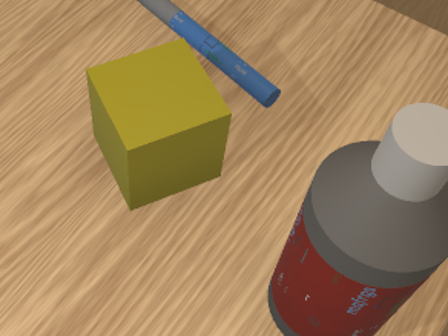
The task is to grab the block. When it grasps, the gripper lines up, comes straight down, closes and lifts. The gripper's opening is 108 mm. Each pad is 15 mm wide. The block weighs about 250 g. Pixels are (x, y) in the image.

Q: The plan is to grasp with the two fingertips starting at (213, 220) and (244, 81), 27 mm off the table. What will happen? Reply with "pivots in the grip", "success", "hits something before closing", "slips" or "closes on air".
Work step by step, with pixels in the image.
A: Way in: clear.
The fingers overlap it by 41 mm from their tips.
They meet a corner or a slope.
That's too steep for friction to hold.
Answer: slips
